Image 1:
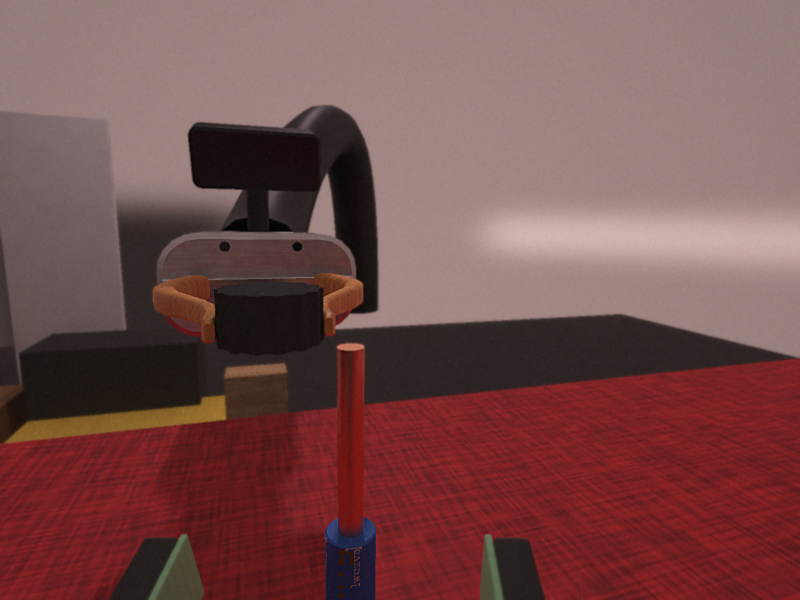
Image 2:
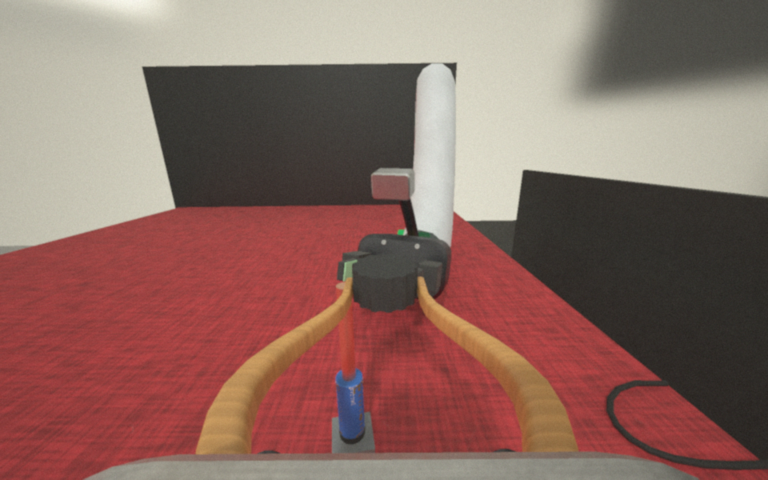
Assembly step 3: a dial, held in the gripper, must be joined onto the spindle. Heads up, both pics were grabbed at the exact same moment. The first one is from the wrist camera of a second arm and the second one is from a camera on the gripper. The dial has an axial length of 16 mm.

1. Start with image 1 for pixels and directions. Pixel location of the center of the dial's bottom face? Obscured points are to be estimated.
(271, 341)
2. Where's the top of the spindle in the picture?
(350, 346)
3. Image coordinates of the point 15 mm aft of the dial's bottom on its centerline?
(270, 292)
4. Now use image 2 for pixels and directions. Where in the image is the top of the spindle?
(343, 285)
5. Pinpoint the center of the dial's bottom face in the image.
(385, 295)
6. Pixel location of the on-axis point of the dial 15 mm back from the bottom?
(384, 267)
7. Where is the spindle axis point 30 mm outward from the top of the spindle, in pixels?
(340, 231)
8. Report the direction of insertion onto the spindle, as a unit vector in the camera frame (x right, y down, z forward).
[0.01, 0.95, 0.30]
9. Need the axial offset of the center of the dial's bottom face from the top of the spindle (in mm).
0.2 mm
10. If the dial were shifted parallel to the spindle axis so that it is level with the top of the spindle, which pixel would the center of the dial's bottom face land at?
(385, 295)
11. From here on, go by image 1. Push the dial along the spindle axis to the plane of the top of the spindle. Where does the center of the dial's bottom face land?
(271, 341)
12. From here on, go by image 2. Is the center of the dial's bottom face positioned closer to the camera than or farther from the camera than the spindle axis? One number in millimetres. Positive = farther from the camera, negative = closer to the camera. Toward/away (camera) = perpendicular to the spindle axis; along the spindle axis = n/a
-13.5
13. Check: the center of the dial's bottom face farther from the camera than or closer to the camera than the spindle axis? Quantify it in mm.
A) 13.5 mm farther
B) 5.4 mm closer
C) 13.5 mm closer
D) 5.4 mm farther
C
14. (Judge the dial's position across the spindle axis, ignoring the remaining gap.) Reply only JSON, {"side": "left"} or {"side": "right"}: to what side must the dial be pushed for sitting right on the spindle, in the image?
{"side": "left"}
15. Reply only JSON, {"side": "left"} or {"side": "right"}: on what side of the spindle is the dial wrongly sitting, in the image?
{"side": "right"}
